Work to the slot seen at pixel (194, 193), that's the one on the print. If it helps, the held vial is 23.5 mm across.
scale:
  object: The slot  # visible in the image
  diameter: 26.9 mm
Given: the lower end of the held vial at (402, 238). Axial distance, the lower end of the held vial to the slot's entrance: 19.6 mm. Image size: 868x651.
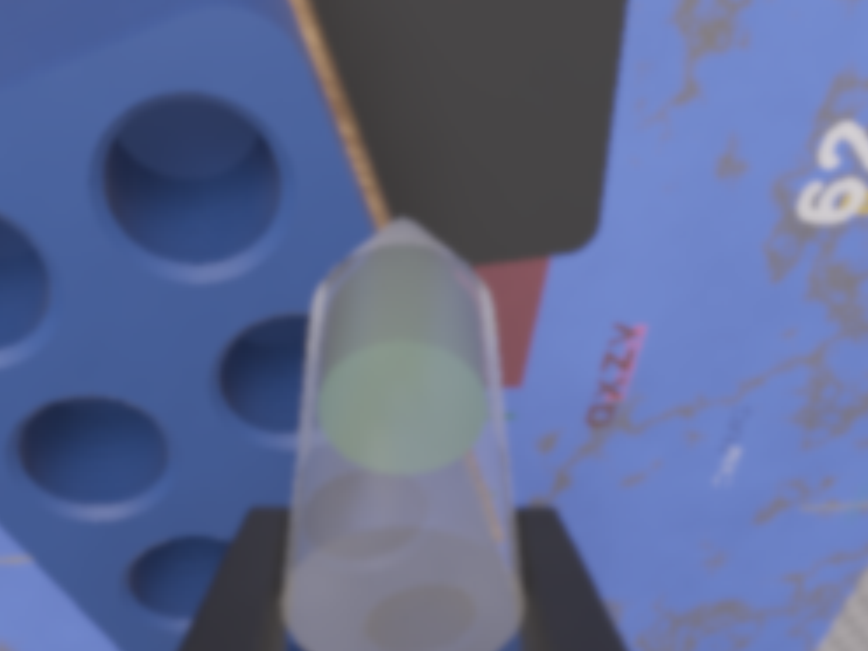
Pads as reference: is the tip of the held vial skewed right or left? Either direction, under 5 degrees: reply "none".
none
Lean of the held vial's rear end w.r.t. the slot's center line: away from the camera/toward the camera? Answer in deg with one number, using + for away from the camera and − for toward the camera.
-1
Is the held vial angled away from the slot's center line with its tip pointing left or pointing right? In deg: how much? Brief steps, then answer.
Tip at (402, 238)
50 mm back along its center line: (402, 478)
If it were straight, that would be at (485, 474)
The difference has a component of 82.0 px left
At about 9.04 px/mm, that's 82.0 / 9.04 = 9.1 mm
Its rear end leans asin(9.1 / 50) = 10° that way, so its tip points right
Answer: Right, 10 degrees
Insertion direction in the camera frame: [-0.19, -0.73, 0.66]
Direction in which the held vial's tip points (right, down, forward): [-0.01, -0.74, 0.67]
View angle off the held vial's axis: 30 degrees
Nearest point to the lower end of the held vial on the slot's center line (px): (201, 263)
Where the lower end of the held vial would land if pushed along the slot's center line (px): (379, 172)
